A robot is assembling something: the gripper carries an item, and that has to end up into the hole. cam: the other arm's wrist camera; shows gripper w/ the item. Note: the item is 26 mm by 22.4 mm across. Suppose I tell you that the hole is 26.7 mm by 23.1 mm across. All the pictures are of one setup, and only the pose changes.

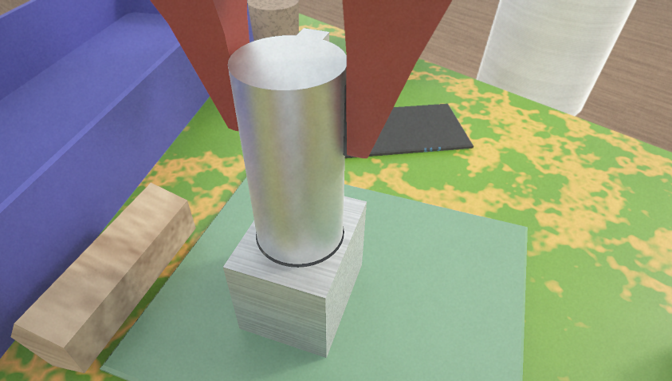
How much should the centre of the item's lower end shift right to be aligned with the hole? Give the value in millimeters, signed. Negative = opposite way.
0.0
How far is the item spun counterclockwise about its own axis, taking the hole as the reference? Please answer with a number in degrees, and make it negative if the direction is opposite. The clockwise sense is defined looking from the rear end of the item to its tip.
0
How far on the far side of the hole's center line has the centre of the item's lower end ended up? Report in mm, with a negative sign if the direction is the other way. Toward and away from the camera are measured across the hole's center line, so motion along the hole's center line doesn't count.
0.0
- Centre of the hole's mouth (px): [300, 231]
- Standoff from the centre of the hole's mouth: 0.8 mm

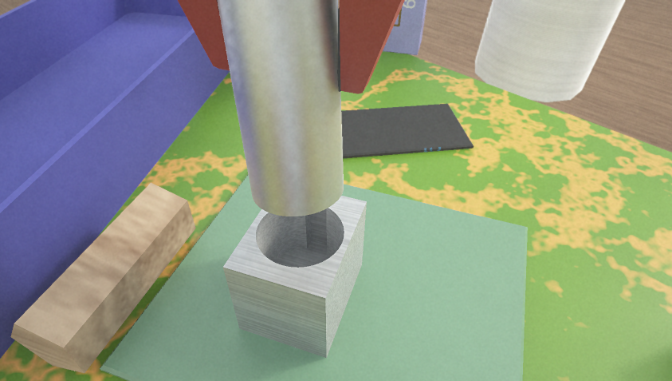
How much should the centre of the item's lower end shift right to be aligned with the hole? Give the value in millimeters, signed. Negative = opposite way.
-0.2
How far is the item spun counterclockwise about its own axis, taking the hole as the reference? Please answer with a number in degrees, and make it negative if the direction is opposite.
-9
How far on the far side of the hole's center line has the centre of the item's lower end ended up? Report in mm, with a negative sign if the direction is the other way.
2.0
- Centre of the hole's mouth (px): [300, 231]
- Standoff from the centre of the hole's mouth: 13.6 mm

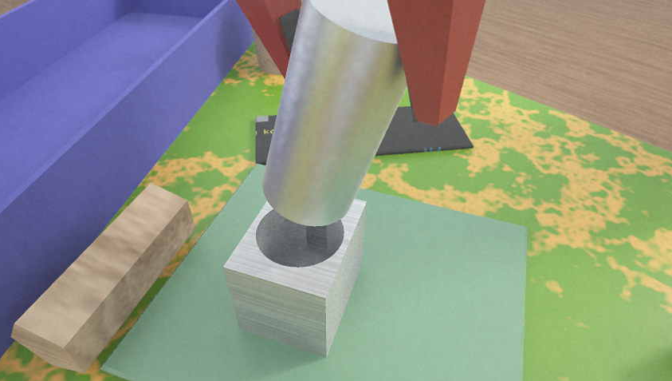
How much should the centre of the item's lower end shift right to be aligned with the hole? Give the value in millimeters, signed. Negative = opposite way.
-2.7
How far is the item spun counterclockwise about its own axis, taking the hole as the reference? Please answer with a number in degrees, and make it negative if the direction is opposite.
-1
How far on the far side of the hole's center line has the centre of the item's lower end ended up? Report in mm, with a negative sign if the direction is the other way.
1.3
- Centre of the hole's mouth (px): [300, 231]
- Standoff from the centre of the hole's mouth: 13.8 mm

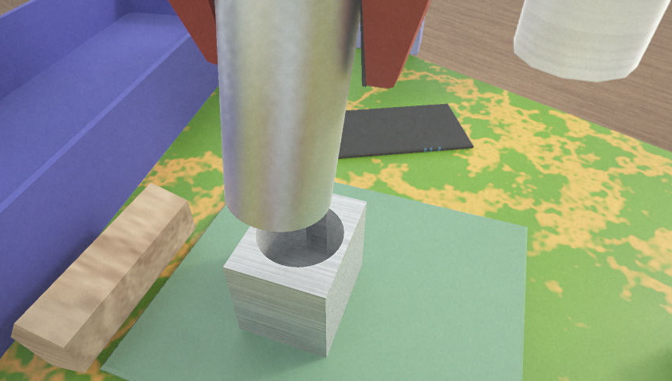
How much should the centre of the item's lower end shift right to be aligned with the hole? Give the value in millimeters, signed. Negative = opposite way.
4.1
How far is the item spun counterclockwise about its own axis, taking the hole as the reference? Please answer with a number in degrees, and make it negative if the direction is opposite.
19
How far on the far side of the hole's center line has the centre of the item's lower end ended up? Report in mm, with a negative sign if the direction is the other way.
-9.1
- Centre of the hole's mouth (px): [300, 231]
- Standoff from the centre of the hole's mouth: 22.5 mm

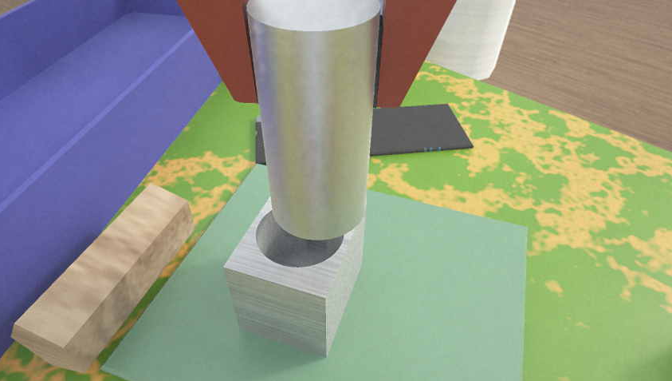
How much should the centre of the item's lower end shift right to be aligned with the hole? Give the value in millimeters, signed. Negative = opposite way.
-5.0
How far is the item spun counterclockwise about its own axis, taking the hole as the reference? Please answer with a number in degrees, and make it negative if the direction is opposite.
14
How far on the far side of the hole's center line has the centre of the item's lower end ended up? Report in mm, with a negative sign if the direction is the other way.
-2.4
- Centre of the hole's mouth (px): [300, 231]
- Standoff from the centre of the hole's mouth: 11.8 mm

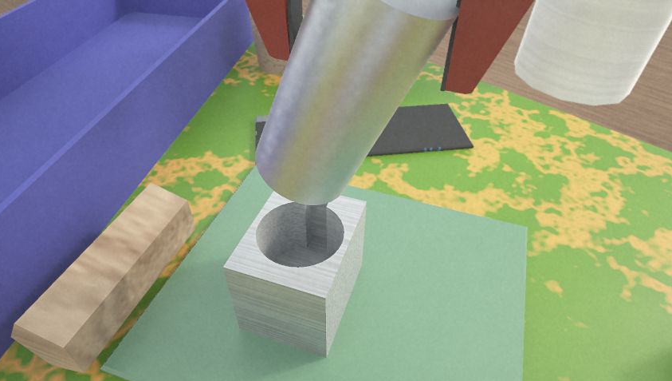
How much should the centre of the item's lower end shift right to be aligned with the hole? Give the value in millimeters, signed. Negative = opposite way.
-1.7
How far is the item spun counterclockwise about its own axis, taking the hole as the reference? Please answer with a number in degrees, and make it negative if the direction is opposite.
-10
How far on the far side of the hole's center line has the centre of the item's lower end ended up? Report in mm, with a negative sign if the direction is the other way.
1.2
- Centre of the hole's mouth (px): [300, 231]
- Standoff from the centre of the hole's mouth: 21.4 mm
